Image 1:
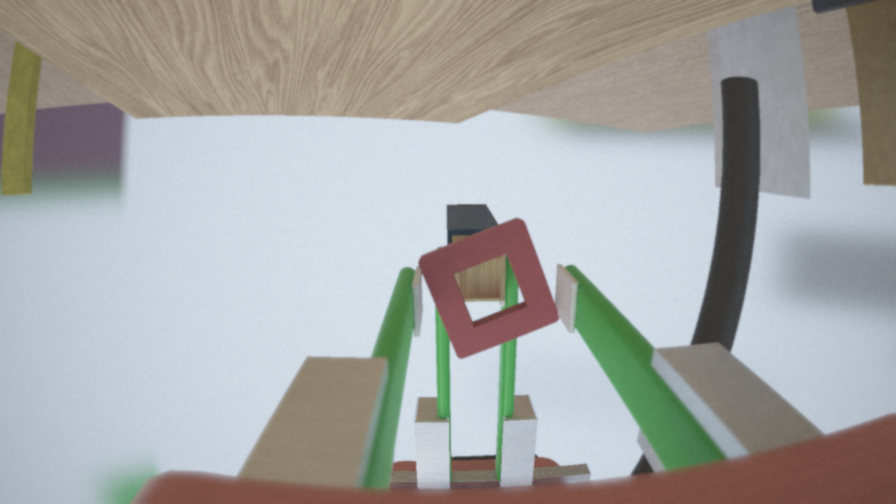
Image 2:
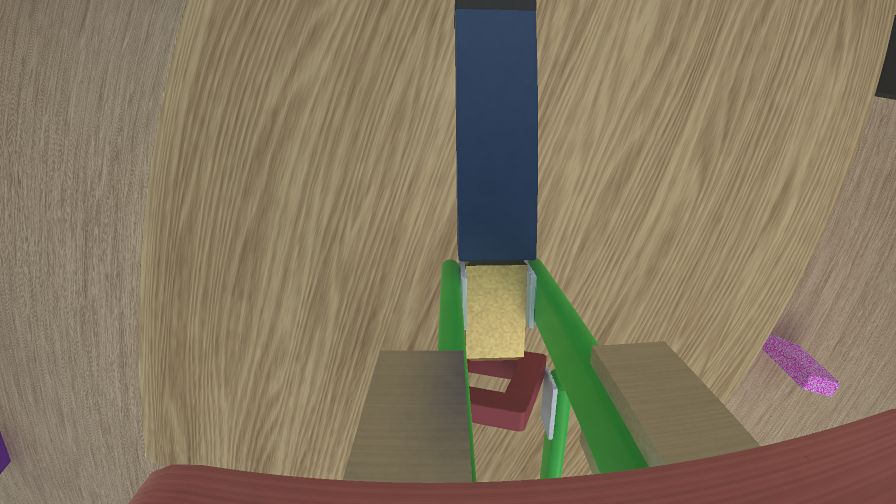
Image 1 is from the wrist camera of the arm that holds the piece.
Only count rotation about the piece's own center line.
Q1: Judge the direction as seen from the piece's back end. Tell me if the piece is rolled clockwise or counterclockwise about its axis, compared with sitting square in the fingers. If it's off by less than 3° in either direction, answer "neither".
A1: counterclockwise

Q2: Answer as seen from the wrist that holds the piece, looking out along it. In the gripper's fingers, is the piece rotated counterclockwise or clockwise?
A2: counterclockwise

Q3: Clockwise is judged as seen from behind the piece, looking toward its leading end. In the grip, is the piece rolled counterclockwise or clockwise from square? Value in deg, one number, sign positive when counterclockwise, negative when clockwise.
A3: 21.2
